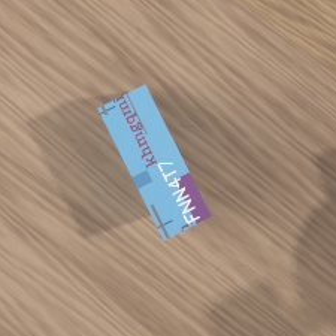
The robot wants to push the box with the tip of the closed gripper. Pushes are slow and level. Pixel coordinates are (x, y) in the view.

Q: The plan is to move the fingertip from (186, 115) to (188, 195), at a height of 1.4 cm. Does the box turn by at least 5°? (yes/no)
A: yes
